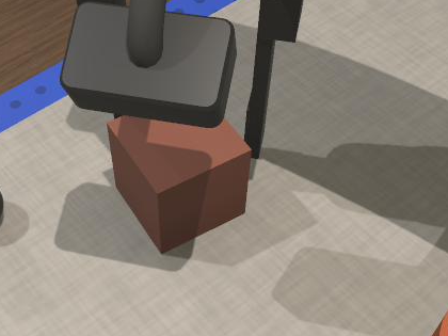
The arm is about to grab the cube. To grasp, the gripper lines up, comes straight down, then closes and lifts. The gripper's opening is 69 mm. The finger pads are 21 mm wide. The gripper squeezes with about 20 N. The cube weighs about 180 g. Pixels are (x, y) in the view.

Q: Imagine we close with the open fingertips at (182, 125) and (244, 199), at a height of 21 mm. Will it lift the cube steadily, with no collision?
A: Yes
